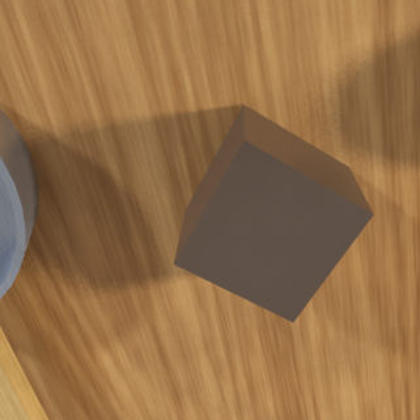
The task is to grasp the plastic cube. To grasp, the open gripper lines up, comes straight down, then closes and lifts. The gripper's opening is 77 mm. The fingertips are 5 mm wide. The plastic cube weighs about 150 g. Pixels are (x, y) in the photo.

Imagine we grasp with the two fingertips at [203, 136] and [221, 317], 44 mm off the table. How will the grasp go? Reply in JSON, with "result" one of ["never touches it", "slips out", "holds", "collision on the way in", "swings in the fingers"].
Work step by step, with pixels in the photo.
Way in: clear.
The fingers overlap it by 11 mm from their tips.
They meet a corner or a slope.
That's too steep for friction to hold.
Answer: {"result": "slips out"}
